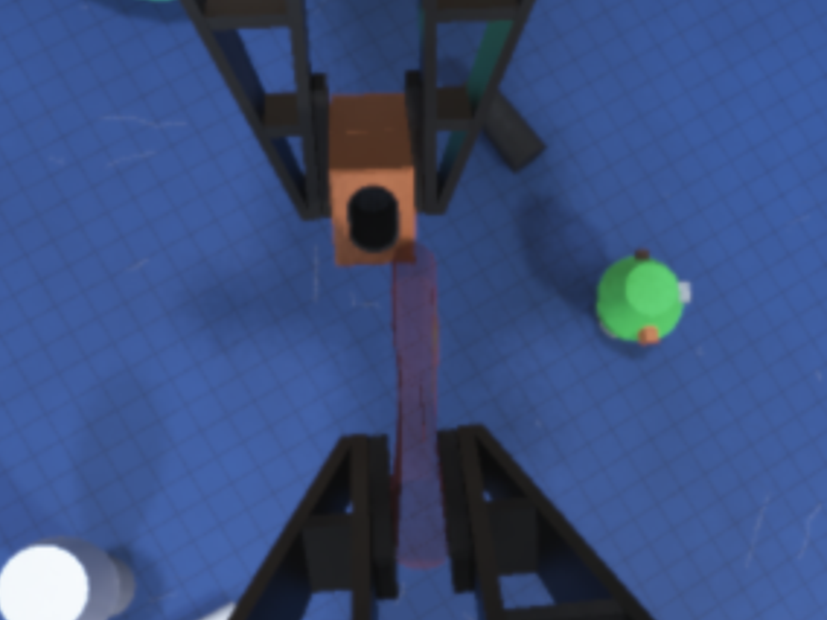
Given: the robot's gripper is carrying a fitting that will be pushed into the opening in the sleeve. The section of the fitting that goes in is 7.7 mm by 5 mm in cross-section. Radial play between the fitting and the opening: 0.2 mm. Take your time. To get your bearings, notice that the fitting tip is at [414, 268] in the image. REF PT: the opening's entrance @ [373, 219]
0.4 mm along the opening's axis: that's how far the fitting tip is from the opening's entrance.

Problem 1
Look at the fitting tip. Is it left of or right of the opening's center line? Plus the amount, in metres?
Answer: right, 0.0043 m

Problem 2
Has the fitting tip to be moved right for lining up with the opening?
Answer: no

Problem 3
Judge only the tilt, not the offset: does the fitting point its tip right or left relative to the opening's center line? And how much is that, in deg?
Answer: right, 2°

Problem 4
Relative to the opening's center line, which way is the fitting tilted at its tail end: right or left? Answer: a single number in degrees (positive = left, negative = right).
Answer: 2

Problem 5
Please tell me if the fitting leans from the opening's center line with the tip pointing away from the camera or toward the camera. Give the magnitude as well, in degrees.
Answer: toward, 4°

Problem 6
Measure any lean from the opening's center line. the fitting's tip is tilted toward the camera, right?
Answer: yes

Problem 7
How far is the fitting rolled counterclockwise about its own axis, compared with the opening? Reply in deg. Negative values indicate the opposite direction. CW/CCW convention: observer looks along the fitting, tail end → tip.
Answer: 2

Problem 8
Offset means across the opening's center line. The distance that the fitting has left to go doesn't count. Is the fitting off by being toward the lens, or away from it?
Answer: Away from the lens, 6.6 mm.

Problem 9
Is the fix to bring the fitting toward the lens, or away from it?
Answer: Toward the lens, 6.6 mm.
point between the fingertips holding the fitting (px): [413, 449]
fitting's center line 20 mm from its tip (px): [416, 373]
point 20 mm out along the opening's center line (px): [378, 308]
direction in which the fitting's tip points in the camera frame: [-0.04, -0.64, 0.77]
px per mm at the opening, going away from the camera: 7.8
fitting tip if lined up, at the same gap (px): [373, 221]
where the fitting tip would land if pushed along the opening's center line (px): [413, 267]
